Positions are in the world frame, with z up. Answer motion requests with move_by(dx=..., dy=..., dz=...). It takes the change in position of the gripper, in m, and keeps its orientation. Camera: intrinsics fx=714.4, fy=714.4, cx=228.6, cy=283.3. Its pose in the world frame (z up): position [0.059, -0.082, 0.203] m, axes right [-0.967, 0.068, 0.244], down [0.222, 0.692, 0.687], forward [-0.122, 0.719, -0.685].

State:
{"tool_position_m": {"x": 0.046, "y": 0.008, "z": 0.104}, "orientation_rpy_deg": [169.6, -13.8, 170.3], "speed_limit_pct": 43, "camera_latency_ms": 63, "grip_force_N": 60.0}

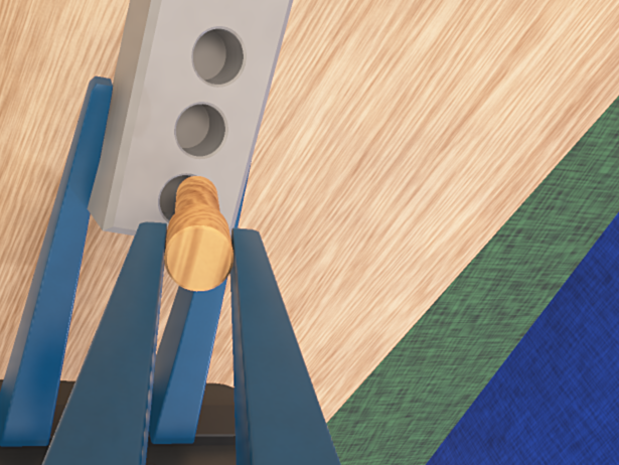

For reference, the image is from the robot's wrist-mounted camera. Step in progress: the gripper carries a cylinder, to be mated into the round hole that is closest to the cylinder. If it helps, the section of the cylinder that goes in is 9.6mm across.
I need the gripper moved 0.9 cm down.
move_by(dx=0.000, dy=0.000, dz=-0.009)

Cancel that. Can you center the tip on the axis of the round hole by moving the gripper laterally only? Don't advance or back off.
move_by(dx=0.001, dy=0.003, dz=0.001)
